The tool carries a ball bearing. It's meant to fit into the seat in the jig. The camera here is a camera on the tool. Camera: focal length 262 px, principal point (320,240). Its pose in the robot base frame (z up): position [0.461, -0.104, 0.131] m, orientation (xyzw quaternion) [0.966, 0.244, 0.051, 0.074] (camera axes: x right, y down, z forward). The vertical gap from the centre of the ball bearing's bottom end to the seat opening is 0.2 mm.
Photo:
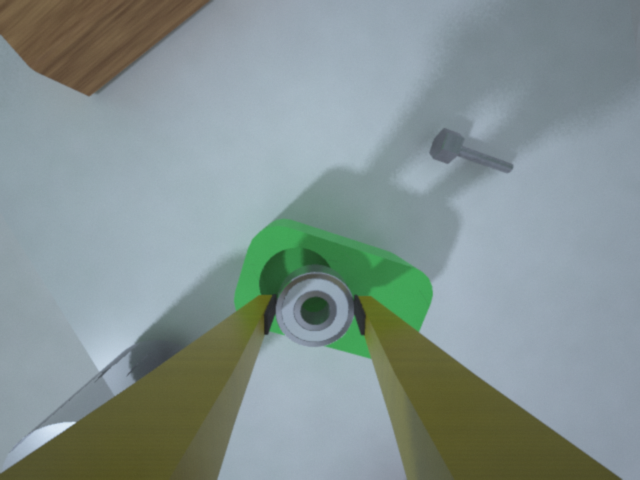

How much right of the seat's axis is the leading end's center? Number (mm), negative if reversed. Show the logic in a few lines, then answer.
Leading end at (314,299), seat at (297,284)
Gap along the axis ≈ 0.2 mm
Pushed straight in, it lands at (314,299)
Its miss has a component of 16.6 px right
Scale that way ≈ 2.52 px/mm
Offset = 16.6 / 2.52 = 6.6 mm
Answer: 6.6
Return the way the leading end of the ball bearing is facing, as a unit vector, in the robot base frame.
[0.00, 0.00, -1.00]
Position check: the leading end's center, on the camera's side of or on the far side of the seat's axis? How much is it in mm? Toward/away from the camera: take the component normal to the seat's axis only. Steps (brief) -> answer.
Leading end at (314,299), seat at (297,284)
Gap along the axis ≈ 0.2 mm
Pushed straight in, it lands at (314,299)
Its miss has a component of 15.5 px away from the camera
Scale that way ≈ 2.39 px/mm
Offset = 15.5 / 2.39 = 6.5 mm
Answer: Far side, 6.5 mm
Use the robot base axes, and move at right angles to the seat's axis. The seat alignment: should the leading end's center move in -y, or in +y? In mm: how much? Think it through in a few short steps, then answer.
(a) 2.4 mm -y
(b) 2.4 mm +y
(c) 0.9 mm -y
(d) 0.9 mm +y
Move right ≈ -6.6 mm, along [0.87, 0.49, 0.00]
Move away from the camera ≈ -6.5 mm, along [0.49, -0.87, 0.00]
y: -6.6 × 0.49 + -6.5 × -0.87 = 2.4 mm
Answer: b
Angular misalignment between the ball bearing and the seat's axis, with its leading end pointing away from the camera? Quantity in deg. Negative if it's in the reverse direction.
0
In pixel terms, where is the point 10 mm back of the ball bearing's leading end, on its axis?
(315,310)
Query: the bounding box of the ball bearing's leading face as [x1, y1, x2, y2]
[278, 264, 349, 332]
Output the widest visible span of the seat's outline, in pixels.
75 px
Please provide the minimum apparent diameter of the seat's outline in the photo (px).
72 px
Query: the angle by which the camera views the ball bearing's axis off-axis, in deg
23 deg
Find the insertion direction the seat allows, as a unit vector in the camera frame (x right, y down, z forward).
[-0.06, -0.17, 0.98]
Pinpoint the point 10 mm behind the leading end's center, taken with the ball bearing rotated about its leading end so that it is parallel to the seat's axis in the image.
(315,310)
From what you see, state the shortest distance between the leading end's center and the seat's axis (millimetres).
9.2 mm
